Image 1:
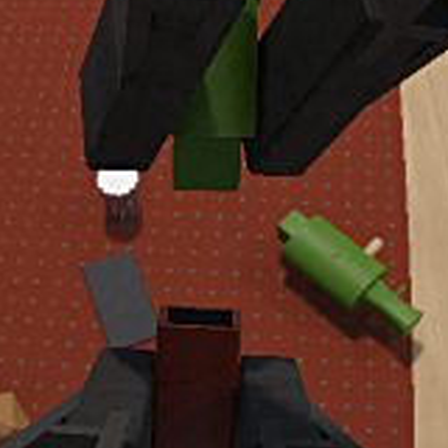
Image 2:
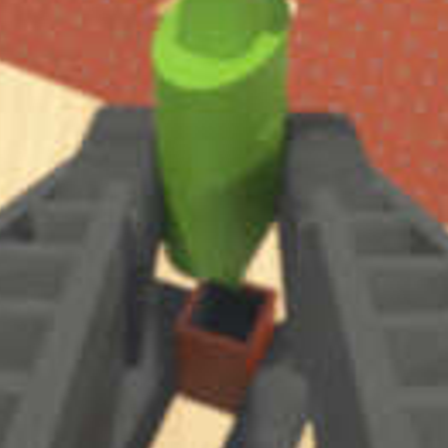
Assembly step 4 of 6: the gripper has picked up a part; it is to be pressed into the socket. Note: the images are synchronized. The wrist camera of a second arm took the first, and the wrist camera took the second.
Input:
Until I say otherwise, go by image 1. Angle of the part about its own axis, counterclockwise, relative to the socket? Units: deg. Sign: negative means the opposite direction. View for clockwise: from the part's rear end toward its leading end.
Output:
-4
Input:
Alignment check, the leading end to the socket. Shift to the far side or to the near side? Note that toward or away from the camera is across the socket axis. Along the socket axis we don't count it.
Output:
far side
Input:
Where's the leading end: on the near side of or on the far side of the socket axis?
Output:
near side
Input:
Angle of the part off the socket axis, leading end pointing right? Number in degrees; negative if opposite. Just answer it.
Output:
+2
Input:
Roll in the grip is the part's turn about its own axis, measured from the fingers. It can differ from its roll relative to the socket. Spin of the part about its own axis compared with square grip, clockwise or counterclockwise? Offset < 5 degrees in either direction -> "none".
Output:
clockwise
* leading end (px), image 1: [207, 188]
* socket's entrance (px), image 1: [199, 316]
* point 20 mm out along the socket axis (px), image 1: [206, 197]
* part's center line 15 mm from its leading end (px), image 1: [209, 93]
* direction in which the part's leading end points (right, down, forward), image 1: [-0.03, 0.99, 0.11]
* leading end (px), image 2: [221, 253]
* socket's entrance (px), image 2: [227, 309]
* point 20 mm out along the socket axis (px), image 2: [230, 240]
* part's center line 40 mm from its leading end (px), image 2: [223, 52]
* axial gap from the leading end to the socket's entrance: 21.8 mm
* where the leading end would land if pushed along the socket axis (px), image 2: [219, 328]
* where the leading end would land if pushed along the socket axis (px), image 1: [199, 323]
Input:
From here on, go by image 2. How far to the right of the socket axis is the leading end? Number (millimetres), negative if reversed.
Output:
-1.3
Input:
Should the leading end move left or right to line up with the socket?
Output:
right
